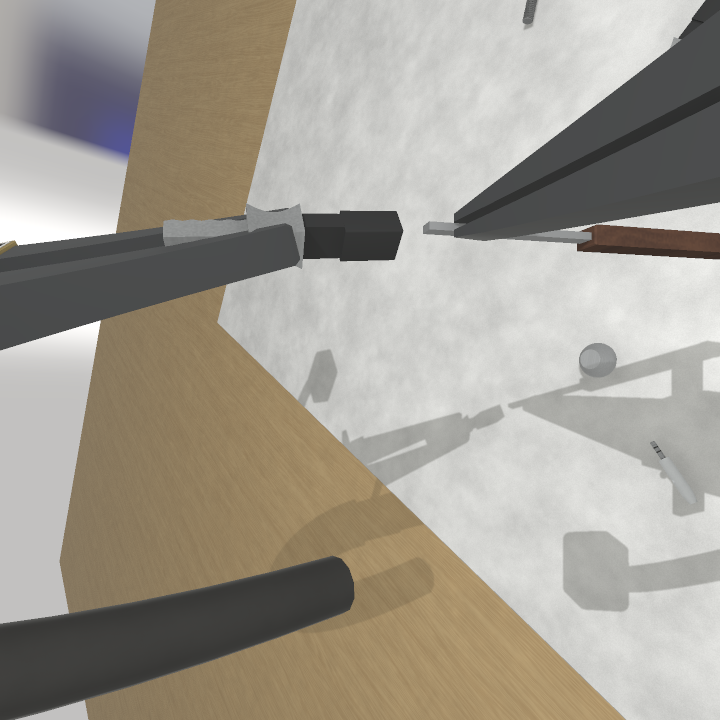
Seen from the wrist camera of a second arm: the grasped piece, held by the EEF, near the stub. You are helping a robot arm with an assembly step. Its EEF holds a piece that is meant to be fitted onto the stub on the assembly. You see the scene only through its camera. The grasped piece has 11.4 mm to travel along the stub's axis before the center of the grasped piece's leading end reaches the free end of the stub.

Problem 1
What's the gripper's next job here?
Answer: Swing the piece's back end 4° up in the image and 2° farther from the camera, pivoting on its leading end. Twist it 34° clockwise, as seen from its back end. Move the piece 4 mm up in the image. Then guide it straight on.
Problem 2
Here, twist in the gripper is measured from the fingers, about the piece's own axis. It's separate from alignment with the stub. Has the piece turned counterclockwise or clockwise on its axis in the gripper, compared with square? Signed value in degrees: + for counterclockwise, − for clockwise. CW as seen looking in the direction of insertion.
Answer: -24
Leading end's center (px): (395, 235)
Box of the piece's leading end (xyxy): [388, 209, 403, 261]
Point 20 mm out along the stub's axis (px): (373, 224)
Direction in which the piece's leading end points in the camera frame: [0.97, -0.07, 0.24]
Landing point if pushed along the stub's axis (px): (425, 237)
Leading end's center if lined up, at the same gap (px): (396, 225)
